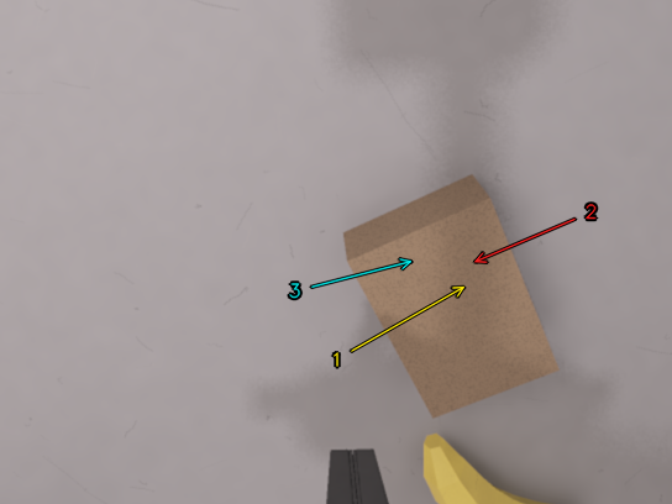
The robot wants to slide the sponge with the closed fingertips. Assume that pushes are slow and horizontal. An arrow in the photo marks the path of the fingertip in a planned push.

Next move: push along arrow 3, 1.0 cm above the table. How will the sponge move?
It slides, and turns clockwise by about 25° (seen from above).
